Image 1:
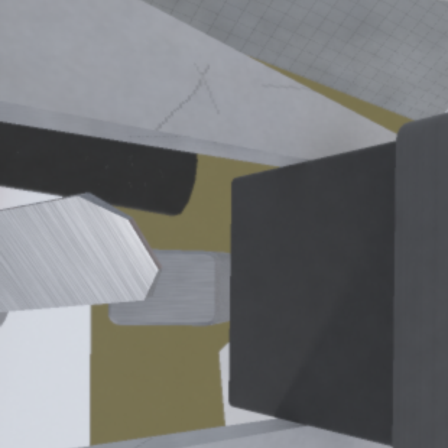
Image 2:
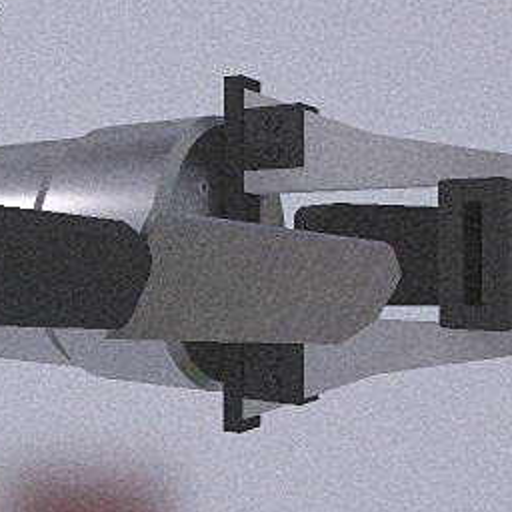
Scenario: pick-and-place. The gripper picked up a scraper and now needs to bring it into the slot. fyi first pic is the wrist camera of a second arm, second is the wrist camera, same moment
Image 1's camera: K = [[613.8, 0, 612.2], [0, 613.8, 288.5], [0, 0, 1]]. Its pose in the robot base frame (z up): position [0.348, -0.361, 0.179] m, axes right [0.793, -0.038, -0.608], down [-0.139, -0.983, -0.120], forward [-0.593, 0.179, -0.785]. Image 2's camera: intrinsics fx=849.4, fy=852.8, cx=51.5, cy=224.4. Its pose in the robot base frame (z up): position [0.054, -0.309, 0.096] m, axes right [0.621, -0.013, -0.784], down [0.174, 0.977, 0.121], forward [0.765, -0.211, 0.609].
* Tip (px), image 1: x=145, y=244
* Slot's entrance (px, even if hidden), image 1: x=280, y=292
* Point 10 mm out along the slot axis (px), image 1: x=249, y=292
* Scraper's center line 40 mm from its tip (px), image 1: x=16, y=261
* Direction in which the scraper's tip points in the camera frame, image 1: [0.93, -0.06, -0.37]
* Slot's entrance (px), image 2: x=472, y=253
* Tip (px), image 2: x=387, y=296
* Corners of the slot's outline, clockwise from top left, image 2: x=462, y=201, x=481, y=200, x=482, y=307, x=463, y=306
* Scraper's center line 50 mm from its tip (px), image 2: x=200, y=281
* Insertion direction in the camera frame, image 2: [0.65, 0.03, 0.76]
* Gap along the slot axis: 36.2 mm
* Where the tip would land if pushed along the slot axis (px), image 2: x=444, y=291
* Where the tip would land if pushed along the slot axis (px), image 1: x=239, y=233

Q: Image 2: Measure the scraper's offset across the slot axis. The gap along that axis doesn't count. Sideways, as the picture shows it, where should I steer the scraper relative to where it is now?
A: Further right

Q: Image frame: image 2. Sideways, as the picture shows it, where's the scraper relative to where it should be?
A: Too far left

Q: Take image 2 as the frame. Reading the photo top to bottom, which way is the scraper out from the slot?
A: Toward the bottom

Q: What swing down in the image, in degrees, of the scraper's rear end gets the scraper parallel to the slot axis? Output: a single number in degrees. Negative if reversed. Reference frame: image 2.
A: 4

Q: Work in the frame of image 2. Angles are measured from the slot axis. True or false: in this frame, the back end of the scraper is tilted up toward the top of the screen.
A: True

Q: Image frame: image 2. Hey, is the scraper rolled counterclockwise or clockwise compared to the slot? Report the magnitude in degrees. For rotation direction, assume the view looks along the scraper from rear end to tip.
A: Clockwise, 30 degrees

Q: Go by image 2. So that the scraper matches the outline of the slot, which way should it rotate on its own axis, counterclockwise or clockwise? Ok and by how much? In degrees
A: Counterclockwise, 30 degrees

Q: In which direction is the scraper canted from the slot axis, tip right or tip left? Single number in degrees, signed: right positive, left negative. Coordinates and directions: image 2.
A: 14
